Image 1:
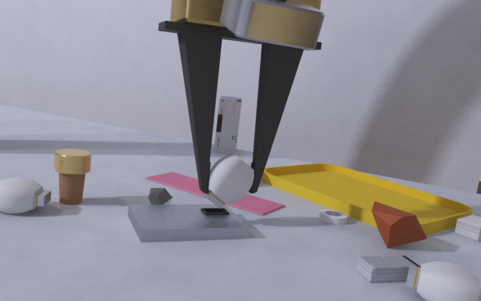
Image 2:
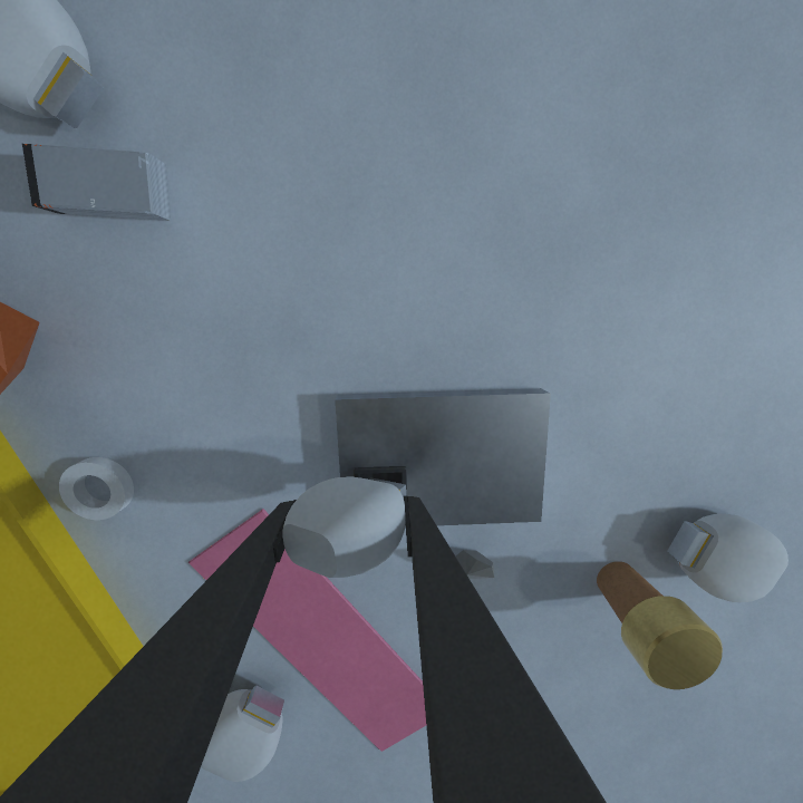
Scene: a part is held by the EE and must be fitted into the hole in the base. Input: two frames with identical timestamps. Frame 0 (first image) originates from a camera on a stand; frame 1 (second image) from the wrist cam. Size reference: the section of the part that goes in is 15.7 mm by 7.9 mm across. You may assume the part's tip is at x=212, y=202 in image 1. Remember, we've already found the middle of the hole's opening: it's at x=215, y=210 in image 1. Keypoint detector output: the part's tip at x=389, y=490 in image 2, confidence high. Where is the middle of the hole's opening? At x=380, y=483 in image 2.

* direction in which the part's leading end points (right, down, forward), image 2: [0.54, -0.22, 0.81]
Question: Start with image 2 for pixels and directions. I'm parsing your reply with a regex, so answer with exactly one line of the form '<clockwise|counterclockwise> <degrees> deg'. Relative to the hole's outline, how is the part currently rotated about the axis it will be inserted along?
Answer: counterclockwise 4 deg
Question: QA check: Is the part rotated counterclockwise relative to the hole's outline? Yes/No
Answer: Yes
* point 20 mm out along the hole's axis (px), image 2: x=379, y=510
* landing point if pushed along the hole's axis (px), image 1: x=211, y=210
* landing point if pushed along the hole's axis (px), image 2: x=389, y=482
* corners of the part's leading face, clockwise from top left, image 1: x=203, y=195, x=216, y=205, x=220, y=208, x=207, y=198
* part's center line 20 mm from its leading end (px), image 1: x=227, y=182
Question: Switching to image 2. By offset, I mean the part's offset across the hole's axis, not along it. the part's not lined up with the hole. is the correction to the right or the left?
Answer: to the left
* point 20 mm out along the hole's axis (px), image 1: x=217, y=186
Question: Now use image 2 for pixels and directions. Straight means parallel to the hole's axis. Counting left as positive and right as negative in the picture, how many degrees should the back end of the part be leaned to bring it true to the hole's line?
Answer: -35°
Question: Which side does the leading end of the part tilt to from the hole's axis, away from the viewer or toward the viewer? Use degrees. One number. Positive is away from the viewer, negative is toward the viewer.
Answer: -3
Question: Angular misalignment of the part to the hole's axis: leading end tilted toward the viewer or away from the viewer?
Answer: toward
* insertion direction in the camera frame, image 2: [-0.04, -0.24, 0.97]
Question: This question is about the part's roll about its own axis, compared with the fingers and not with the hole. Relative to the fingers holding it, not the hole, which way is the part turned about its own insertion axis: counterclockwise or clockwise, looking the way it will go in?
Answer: Counterclockwise
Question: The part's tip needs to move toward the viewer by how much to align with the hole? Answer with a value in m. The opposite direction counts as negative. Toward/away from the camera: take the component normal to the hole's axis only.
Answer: -0.0007
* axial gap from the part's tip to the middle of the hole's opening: 0.0070 m
